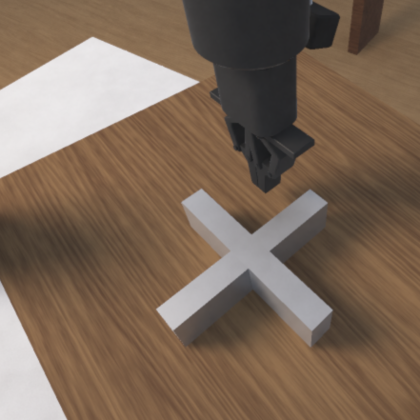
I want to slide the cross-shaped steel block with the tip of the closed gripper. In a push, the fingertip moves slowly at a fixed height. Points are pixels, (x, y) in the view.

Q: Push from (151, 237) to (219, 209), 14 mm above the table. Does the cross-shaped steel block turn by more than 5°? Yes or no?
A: Yes
